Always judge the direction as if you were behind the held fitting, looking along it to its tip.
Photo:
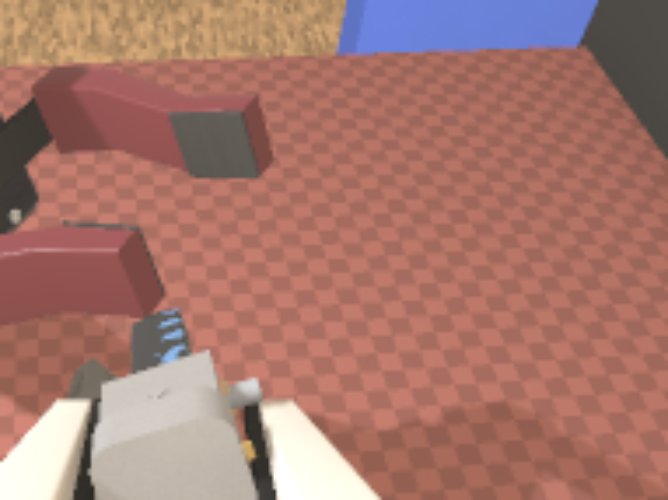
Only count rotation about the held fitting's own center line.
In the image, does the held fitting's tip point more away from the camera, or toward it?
away

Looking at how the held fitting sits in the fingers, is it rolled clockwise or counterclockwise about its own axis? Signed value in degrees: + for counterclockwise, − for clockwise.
18.3

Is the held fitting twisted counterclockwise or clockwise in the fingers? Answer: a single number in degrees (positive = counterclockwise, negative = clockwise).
18.3
